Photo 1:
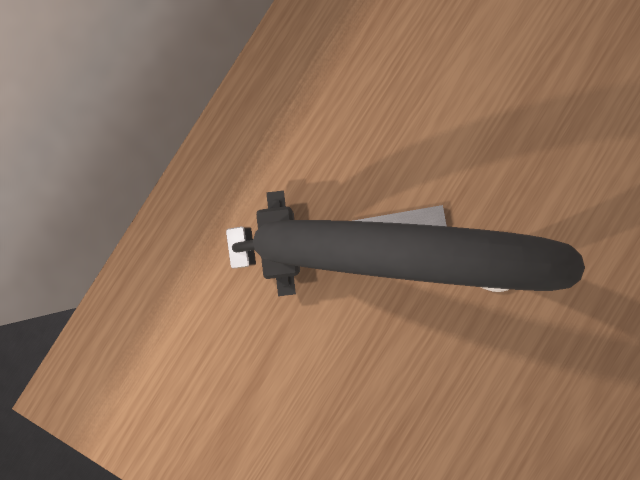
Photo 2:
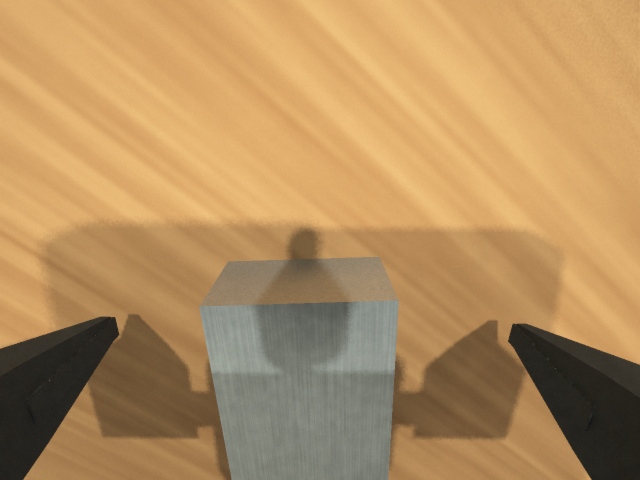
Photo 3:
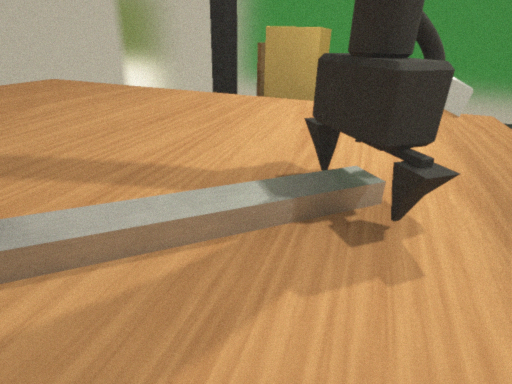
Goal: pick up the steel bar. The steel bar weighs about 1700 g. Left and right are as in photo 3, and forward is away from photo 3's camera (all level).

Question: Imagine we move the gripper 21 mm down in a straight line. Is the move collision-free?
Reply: No
